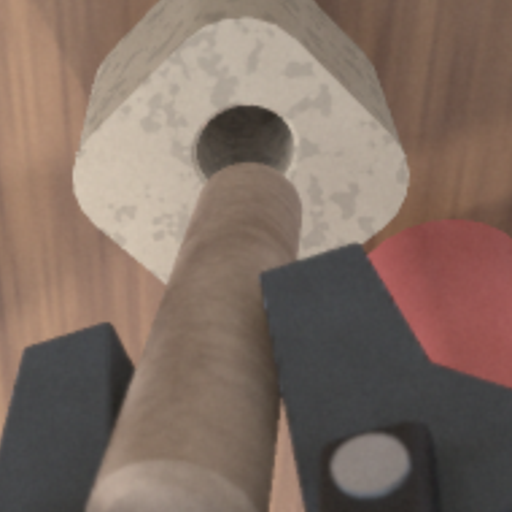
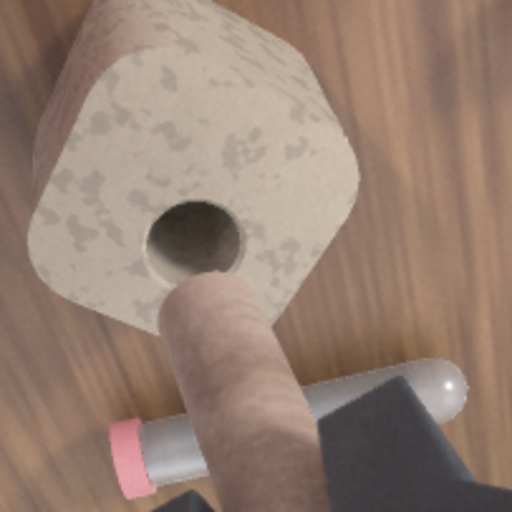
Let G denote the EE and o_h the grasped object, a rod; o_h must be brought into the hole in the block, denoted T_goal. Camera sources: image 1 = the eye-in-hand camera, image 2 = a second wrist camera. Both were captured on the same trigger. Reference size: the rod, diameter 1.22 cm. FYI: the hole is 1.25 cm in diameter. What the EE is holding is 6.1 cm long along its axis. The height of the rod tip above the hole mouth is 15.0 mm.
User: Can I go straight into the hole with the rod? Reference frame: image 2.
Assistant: No. Tilt the rod's rear end 8° left and 6° closer to the camera, pivoting on its tip. Then push it straight in.
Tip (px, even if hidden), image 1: [249, 209]
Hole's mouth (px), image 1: [245, 153]
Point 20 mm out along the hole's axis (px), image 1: [250, 230]
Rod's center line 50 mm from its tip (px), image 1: [192, 453]
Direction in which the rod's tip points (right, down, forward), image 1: [0.24, -0.47, 0.85]
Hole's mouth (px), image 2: [193, 248]
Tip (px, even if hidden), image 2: [204, 309]
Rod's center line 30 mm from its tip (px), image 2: [279, 488]
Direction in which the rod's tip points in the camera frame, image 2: [-0.21, -0.72, 0.66]
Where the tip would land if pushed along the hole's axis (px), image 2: [193, 247]
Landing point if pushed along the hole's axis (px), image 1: [245, 153]

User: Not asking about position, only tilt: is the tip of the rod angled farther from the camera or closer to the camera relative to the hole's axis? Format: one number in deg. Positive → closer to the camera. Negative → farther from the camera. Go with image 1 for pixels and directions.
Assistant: -8

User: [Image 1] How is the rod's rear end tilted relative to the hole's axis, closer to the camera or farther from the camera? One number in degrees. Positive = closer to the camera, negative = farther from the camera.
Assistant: 8
